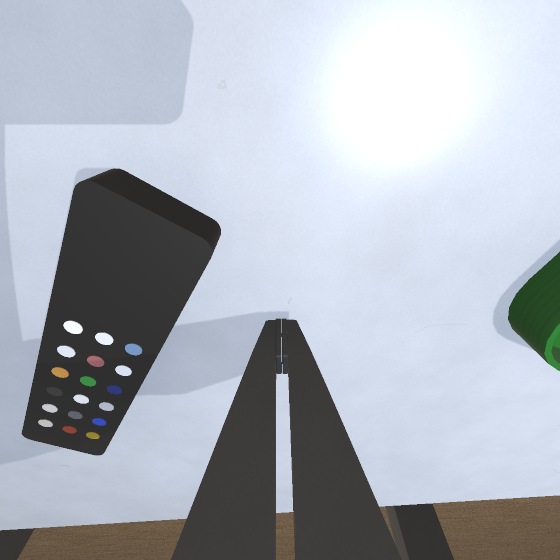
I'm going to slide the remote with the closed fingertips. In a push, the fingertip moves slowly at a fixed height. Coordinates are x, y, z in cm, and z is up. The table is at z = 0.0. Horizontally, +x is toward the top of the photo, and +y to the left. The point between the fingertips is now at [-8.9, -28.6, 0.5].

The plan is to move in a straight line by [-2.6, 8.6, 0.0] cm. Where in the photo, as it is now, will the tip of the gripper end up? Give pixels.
[114, 366]

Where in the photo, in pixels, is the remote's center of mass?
[104, 351]

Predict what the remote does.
It slides, and turns clockwise by about 5° (seen from above).

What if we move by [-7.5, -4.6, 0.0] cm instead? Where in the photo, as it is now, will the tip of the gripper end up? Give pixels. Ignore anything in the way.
[356, 417]

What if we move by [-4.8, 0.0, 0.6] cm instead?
[281, 401]

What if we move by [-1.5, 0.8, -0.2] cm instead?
[266, 346]
